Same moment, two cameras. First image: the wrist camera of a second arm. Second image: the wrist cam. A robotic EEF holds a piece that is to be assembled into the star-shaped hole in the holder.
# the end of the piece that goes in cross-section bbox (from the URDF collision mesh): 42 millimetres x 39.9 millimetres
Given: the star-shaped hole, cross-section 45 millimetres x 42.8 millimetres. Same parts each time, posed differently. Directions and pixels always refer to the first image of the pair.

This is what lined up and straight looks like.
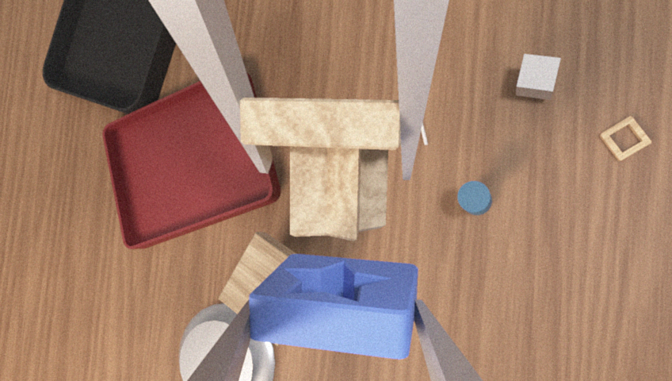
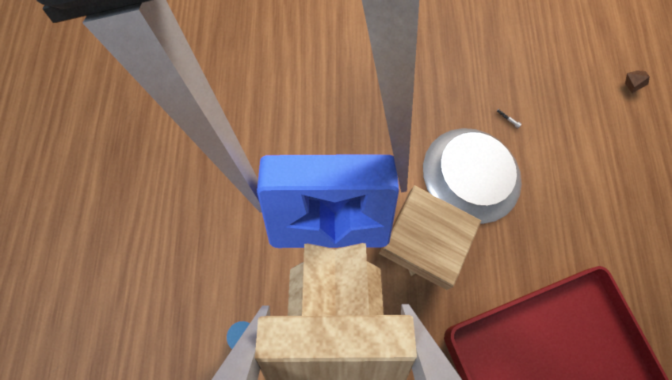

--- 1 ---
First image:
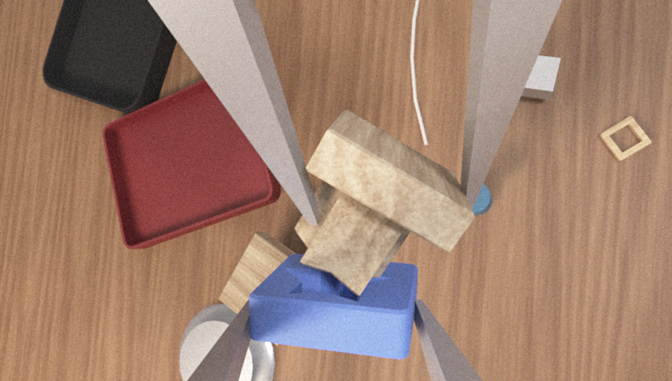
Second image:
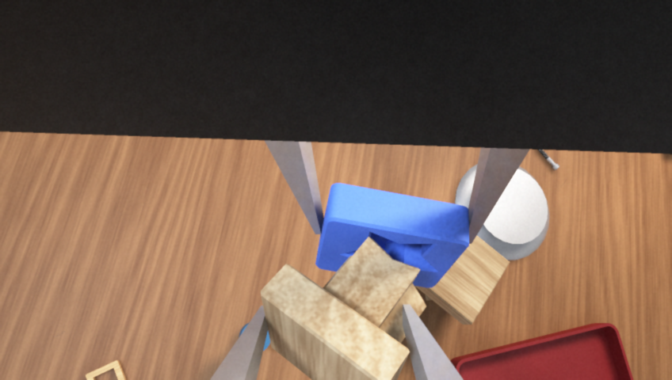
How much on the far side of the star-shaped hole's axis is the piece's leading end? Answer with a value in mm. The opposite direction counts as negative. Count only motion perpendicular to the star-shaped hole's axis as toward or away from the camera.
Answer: -3.9
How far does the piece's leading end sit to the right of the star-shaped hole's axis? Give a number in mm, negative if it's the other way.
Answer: 0.5
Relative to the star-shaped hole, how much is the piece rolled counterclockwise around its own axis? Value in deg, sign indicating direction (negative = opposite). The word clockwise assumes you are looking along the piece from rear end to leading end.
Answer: 7
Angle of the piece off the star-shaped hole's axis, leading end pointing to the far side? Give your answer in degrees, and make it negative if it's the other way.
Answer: 9
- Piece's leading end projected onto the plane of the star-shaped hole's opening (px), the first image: [333, 282]
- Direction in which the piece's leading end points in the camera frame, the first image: [-0.49, 0.82, 0.30]

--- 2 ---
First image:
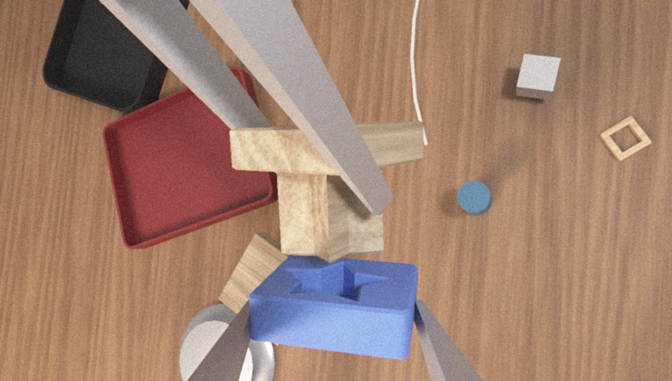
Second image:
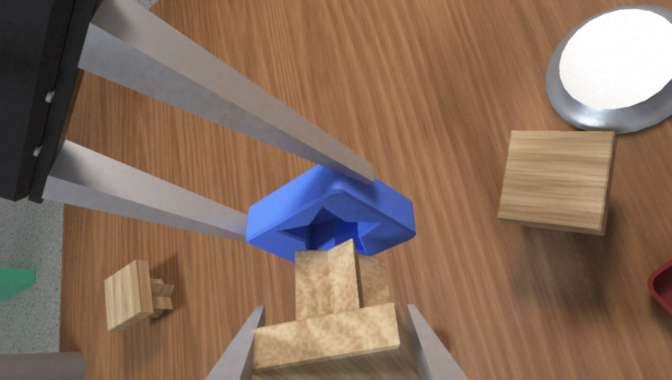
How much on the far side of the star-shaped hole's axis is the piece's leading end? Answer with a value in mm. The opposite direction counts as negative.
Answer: 2.7
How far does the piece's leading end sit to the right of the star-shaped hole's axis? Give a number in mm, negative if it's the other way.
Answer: 0.2
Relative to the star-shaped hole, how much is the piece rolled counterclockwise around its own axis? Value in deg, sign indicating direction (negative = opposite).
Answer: -26
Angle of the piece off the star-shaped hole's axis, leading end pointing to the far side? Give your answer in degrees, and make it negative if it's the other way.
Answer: -2
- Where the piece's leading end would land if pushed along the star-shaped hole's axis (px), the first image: [332, 277]
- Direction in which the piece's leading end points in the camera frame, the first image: [0.04, 0.99, 0.16]
